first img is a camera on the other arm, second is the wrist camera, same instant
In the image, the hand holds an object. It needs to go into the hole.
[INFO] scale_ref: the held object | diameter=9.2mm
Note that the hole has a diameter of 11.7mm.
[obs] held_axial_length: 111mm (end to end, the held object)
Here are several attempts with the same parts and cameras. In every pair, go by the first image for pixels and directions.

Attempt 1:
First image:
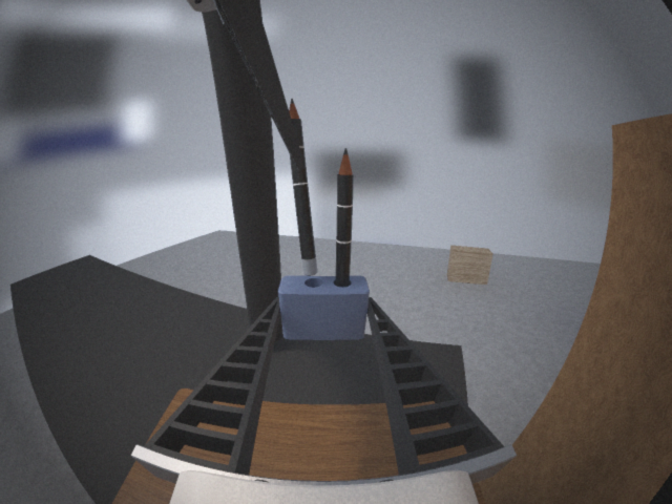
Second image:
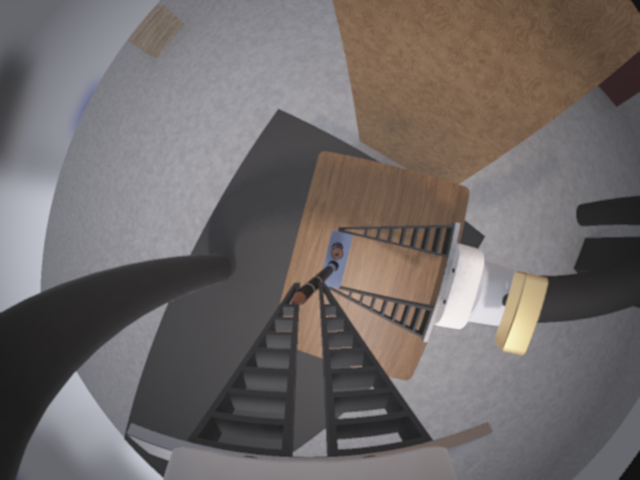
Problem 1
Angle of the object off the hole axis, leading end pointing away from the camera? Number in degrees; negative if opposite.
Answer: -9

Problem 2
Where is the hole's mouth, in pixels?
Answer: [313, 282]

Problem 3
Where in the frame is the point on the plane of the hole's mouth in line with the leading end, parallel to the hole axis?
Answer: [311, 281]

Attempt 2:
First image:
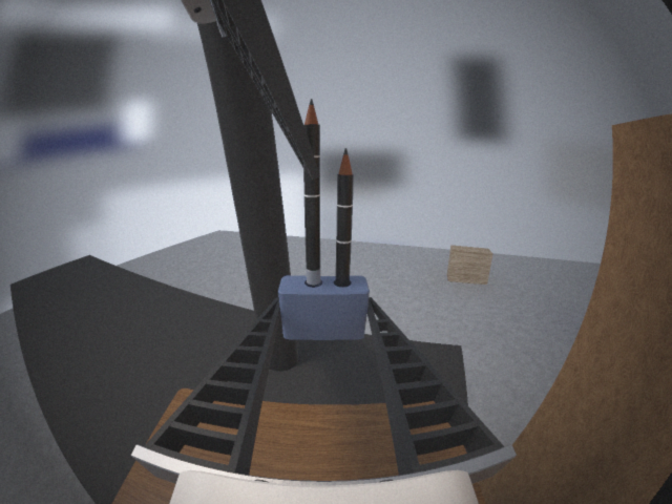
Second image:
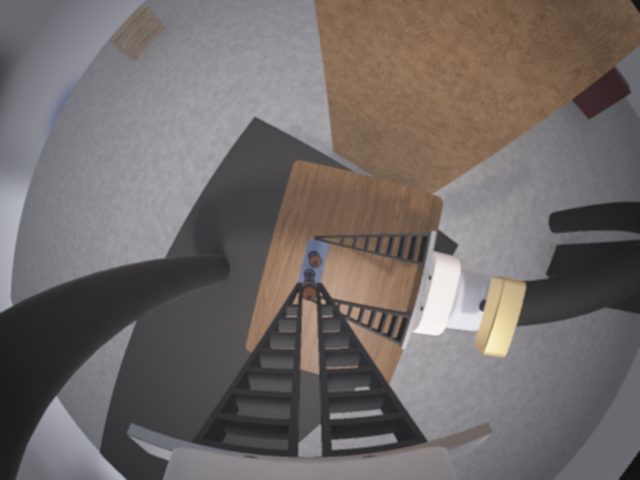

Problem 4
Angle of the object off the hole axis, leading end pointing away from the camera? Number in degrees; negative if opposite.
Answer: 0

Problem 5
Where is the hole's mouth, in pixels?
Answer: [313, 282]

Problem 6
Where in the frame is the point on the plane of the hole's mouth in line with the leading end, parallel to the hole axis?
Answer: [313, 282]

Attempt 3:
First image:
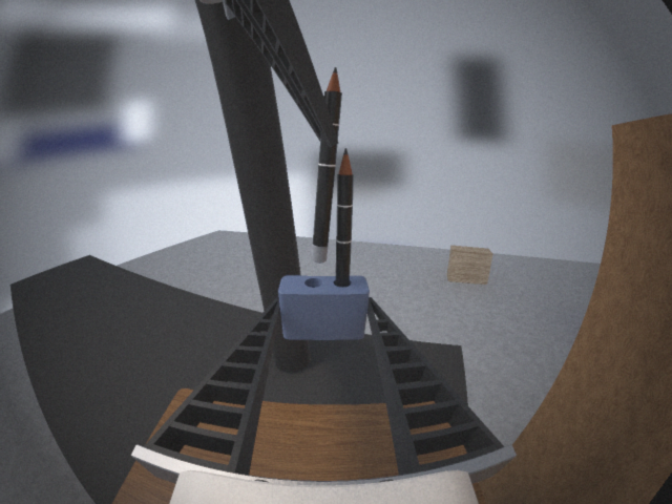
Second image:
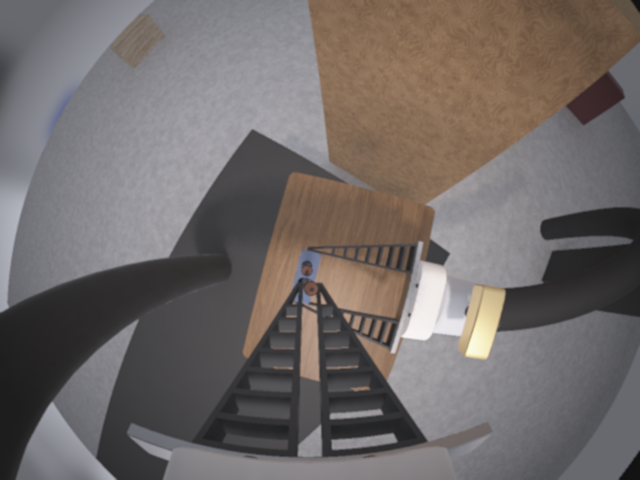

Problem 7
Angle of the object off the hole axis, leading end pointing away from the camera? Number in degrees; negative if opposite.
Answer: 1

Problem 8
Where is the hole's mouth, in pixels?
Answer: [313, 282]

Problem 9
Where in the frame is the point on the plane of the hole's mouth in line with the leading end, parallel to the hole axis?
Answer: [319, 285]

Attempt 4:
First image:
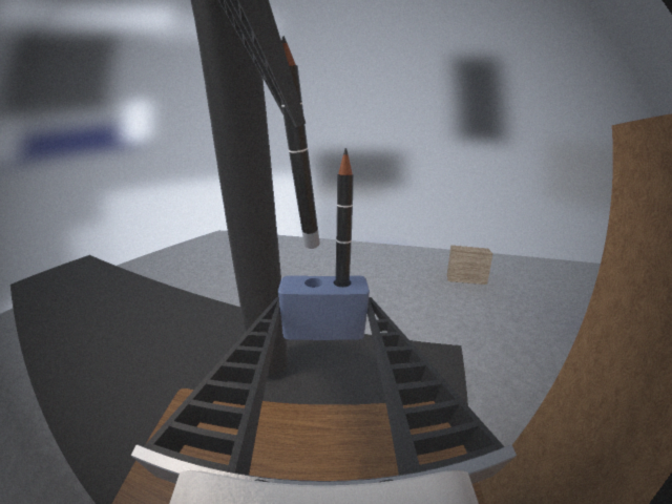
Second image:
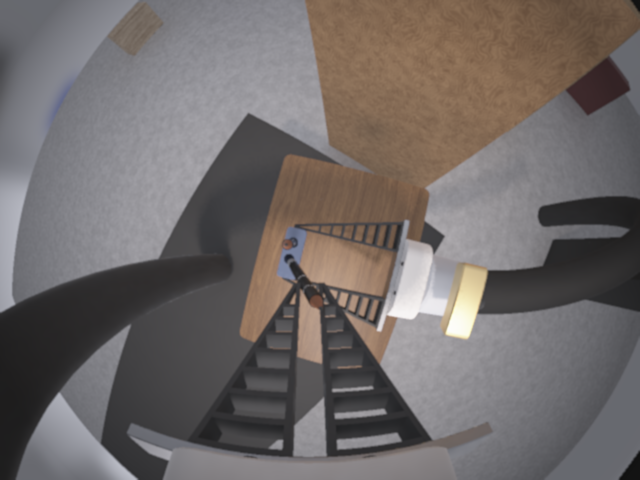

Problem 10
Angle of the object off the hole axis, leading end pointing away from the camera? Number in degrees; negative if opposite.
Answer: 14

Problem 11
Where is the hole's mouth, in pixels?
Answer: [313, 282]

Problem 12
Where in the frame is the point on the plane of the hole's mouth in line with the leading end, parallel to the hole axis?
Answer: [313, 287]

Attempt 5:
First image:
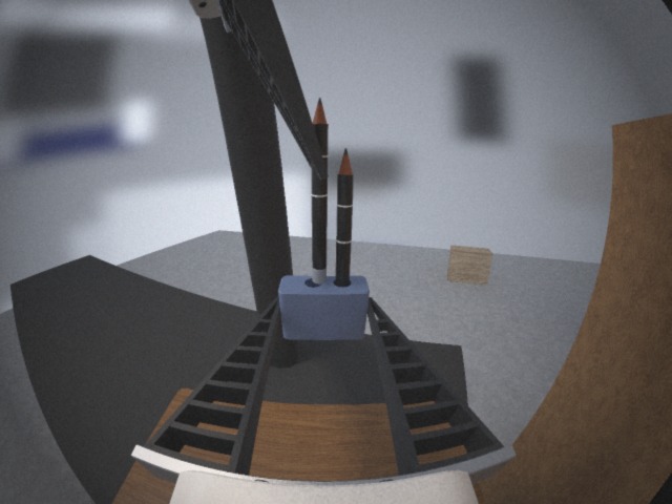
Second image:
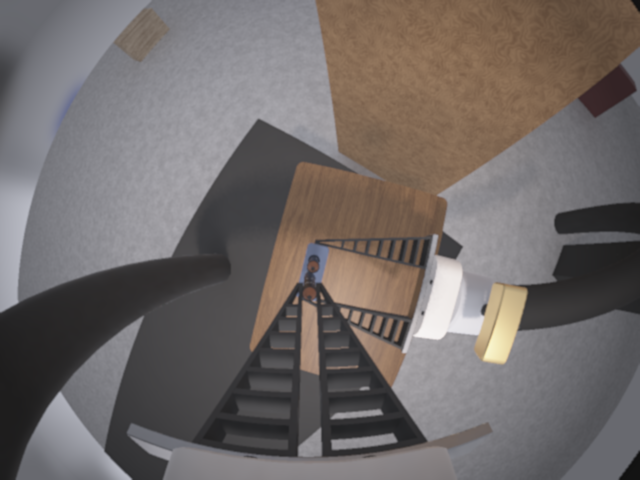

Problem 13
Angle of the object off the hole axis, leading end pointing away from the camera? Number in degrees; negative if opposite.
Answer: 2

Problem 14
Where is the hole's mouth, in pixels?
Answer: [313, 282]

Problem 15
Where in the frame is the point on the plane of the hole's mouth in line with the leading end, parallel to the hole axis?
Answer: [319, 281]
